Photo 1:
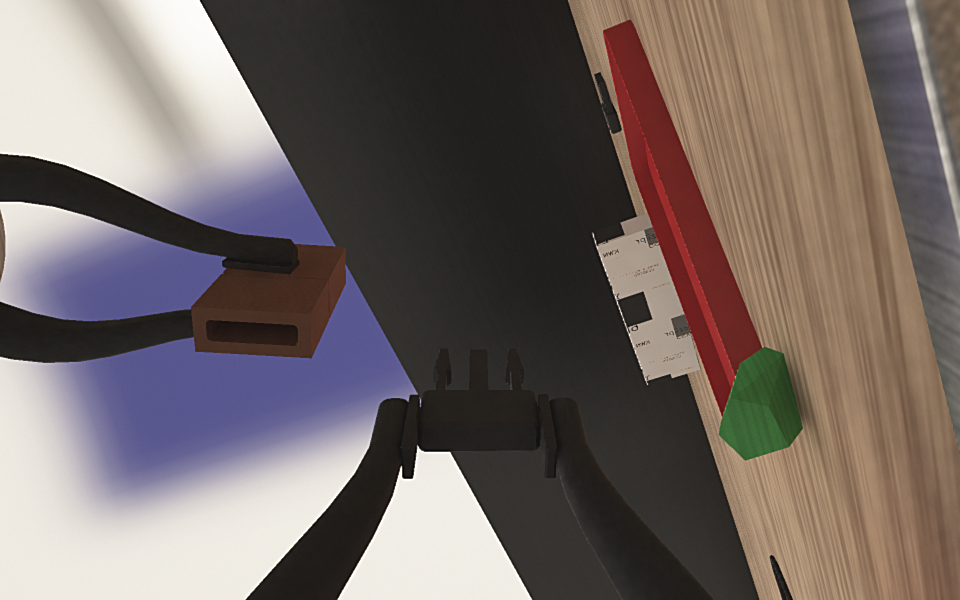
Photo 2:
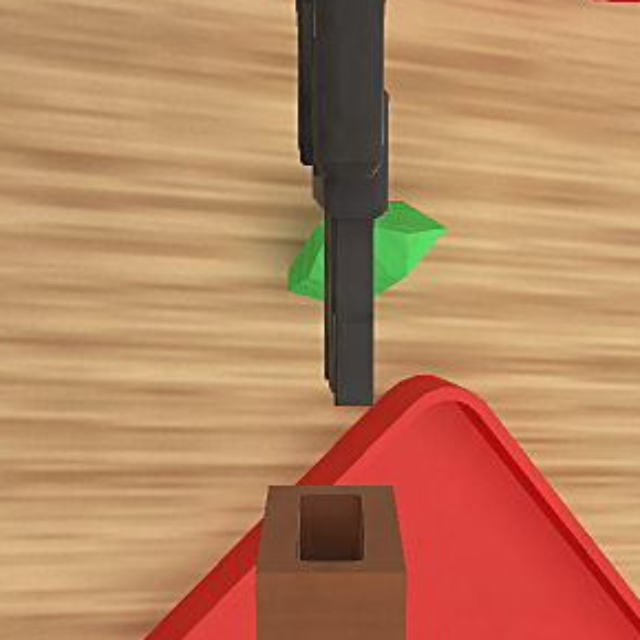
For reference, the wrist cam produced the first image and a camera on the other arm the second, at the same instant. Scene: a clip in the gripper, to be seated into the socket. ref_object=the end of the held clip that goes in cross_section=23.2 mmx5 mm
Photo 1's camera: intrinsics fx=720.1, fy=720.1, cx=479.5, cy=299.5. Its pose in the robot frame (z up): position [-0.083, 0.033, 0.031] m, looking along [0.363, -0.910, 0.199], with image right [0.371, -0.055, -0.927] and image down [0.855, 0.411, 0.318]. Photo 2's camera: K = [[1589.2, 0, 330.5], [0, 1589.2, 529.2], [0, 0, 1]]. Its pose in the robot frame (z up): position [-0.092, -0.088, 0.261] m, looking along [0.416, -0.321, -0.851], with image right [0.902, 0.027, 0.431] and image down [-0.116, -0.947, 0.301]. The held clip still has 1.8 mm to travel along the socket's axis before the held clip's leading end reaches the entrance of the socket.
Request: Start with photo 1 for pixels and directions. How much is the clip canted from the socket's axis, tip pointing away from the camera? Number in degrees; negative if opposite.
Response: 0
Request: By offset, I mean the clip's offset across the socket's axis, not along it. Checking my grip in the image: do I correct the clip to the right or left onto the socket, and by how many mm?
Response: Left, 59.6 mm
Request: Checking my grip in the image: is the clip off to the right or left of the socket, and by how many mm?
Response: Right, 59.6 mm
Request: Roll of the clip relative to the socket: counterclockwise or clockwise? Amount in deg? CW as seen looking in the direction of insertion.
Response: 4 deg counterclockwise
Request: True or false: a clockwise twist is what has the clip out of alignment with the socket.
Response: False
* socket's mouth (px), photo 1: (252, 333)
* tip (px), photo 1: (478, 356)
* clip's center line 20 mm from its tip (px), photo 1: (478, 394)
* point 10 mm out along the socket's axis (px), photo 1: (240, 349)
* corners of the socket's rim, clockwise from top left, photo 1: (205, 319), (297, 325), (298, 346), (207, 340)
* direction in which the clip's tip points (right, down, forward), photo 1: [0.00, -0.39, 0.92]
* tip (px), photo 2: (348, 391)
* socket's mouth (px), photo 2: (331, 525)
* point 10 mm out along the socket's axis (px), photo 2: (331, 424)
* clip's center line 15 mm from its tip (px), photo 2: (348, 278)
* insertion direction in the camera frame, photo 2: [0.00, 0.96, 0.27]
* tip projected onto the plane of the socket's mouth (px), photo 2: (348, 404)
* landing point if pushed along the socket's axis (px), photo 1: (478, 353)
